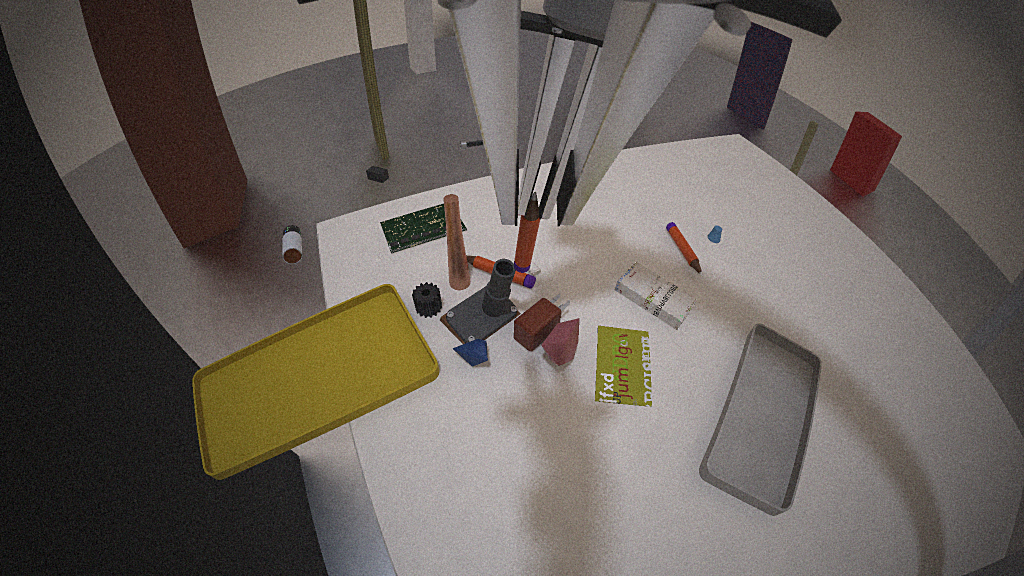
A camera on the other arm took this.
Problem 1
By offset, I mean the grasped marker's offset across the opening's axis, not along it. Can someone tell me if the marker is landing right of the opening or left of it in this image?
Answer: It's landing right of it.
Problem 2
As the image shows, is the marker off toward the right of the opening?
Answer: Yes
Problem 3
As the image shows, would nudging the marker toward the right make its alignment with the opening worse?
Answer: Yes
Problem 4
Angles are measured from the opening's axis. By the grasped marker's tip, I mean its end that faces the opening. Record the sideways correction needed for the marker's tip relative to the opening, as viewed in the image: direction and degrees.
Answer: Left, 5.0°
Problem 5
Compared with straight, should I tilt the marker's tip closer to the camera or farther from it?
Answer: Closer to the camera.
